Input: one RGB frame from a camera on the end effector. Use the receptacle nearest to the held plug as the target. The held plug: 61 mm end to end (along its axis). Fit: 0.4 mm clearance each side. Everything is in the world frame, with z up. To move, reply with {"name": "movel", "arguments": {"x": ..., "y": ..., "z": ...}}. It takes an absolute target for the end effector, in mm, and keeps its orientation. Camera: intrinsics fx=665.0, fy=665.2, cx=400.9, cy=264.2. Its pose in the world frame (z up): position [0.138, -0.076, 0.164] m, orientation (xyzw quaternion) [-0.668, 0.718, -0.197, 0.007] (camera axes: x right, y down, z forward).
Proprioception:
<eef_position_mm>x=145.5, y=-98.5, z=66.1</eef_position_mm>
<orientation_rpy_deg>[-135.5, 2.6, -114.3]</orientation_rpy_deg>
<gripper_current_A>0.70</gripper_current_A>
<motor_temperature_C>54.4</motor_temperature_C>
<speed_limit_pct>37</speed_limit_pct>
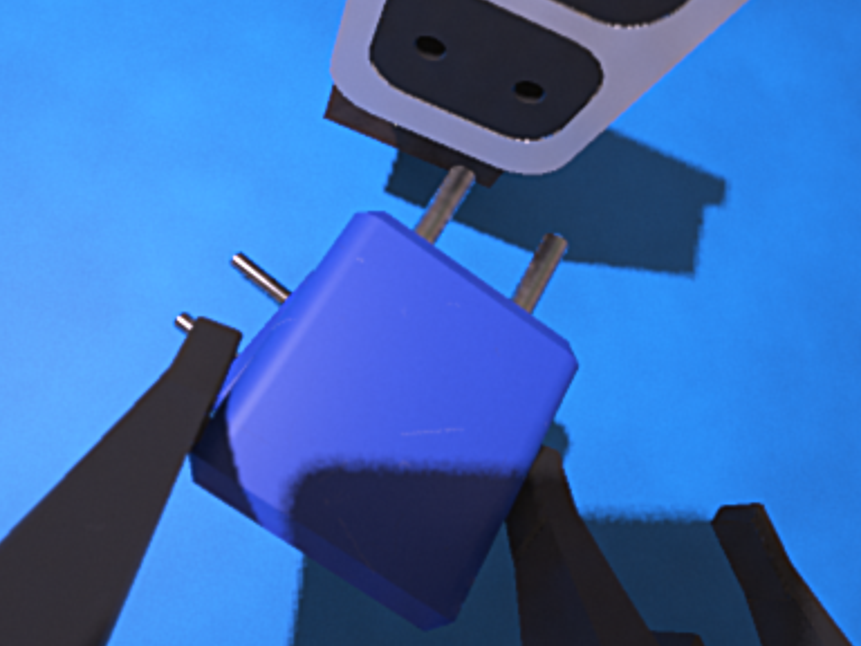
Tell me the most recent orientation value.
[-135.5, 2.6, -114.3]
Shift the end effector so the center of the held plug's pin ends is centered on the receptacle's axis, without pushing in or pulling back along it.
{"name": "movel", "arguments": {"x": 150.5, "y": -87.4, "z": 66.3}}
